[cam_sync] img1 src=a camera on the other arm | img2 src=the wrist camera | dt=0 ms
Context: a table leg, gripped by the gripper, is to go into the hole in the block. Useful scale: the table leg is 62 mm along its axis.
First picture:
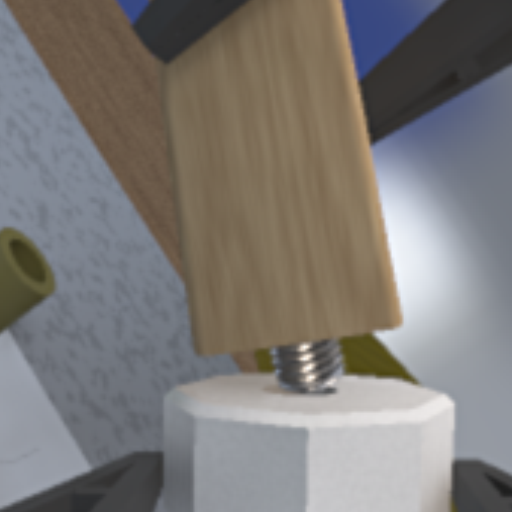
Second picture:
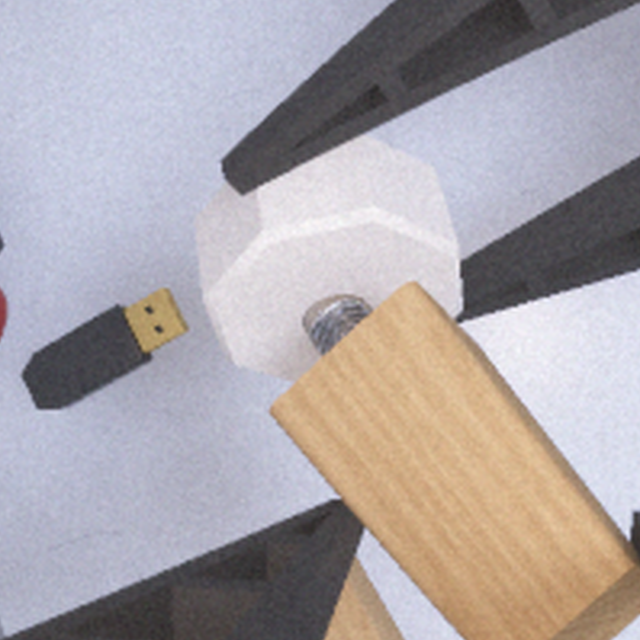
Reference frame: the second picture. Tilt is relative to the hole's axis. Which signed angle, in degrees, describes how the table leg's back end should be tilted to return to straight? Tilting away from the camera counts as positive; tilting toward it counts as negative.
-2°
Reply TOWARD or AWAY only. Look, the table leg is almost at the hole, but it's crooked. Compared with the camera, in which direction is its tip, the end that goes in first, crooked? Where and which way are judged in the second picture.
TOWARD
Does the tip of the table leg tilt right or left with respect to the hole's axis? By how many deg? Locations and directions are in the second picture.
Left, 22°
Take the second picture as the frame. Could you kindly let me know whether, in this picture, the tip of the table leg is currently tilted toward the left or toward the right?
The tip is tilted toward the left.
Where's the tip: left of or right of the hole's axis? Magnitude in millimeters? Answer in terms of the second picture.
0 mm
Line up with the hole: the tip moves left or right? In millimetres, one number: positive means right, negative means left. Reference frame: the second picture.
0
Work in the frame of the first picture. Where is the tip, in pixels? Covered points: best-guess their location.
(310, 377)
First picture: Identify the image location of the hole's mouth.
(300, 389)
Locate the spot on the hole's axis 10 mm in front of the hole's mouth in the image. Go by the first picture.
(302, 320)
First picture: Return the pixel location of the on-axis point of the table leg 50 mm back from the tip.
(253, 33)
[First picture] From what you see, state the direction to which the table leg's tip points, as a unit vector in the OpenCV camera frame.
[0.14, 0.91, 0.40]
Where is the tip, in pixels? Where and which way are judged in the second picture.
(335, 322)
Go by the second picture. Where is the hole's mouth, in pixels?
(337, 317)
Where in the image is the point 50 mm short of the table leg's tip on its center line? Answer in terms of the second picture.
(533, 567)
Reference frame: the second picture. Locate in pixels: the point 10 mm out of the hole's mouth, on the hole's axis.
(348, 369)
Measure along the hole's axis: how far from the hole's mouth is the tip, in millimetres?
2 mm
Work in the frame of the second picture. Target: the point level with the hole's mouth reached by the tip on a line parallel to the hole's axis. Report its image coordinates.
(333, 313)
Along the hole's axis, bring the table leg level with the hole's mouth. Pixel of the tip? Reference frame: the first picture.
(310, 390)
